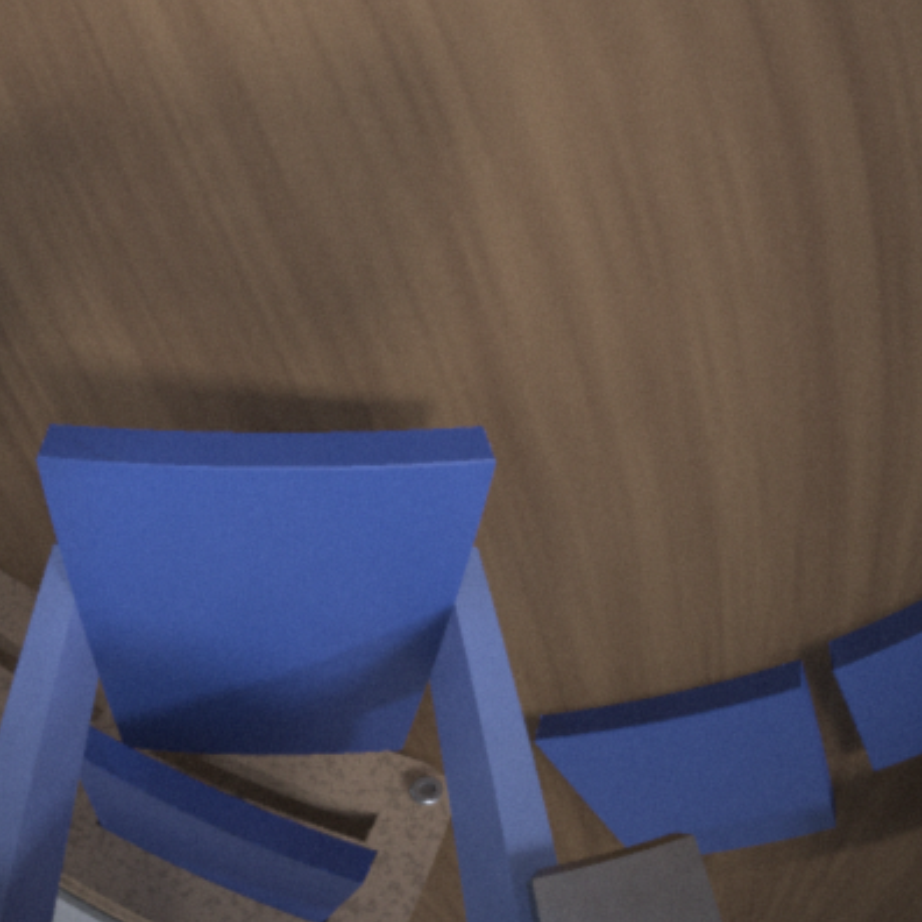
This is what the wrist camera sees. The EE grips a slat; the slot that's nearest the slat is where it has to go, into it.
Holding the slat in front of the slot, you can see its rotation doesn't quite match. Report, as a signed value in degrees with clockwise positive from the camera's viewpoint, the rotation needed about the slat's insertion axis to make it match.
+25 degrees
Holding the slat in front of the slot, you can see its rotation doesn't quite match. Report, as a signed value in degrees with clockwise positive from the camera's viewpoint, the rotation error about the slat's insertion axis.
-25 degrees
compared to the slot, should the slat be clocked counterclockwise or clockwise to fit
clockwise
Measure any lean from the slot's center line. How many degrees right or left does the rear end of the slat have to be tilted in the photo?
3° right.
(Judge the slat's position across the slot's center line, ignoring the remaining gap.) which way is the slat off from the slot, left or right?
left
